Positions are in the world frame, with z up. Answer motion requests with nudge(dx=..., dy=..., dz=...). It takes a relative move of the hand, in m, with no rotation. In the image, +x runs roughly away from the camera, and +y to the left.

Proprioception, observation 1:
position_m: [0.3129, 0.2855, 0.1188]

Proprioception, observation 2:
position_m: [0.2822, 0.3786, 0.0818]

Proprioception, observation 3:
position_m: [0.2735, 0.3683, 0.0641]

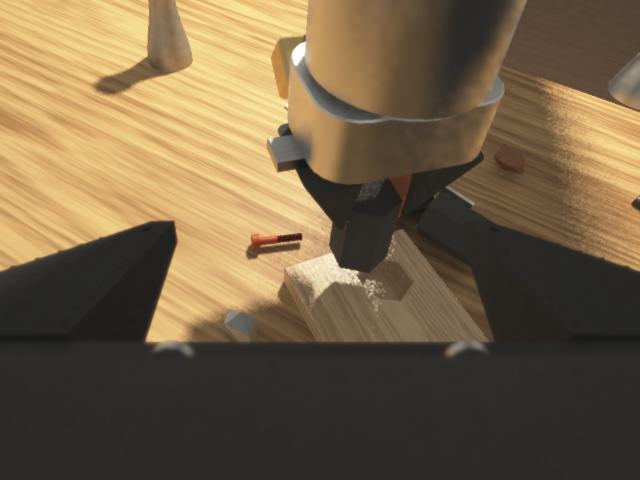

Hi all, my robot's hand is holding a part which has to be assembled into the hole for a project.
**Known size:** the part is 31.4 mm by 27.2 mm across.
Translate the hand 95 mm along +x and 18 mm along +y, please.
nudge(dx=0.0950, dy=0.0180, dz=0.0000)
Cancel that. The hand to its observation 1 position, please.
nudge(dx=0.0394, dy=-0.0828, dz=0.0547)
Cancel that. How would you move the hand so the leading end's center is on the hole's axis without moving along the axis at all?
nudge(dx=0.0022, dy=-0.0190, dz=0.0000)
